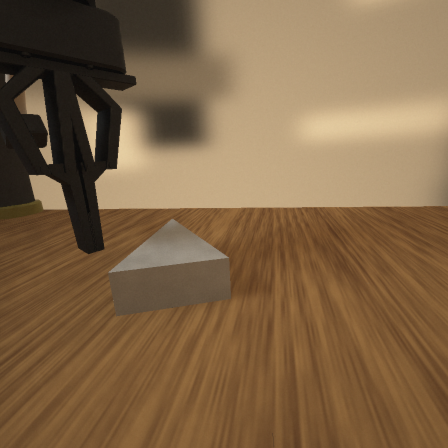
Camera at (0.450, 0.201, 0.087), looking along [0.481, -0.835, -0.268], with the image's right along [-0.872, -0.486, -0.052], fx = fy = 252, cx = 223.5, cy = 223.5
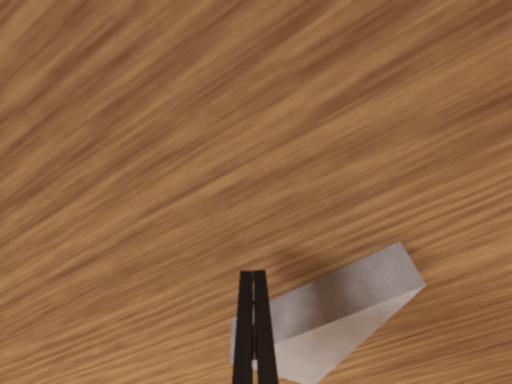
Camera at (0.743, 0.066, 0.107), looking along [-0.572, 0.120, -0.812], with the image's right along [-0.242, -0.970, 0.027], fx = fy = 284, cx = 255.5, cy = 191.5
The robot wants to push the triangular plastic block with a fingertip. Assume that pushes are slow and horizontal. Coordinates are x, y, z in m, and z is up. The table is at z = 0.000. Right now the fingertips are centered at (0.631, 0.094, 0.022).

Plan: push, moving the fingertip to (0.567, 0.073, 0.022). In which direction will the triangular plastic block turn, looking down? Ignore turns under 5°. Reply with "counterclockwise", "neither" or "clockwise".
neither

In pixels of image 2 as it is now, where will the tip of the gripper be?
(312, 342)
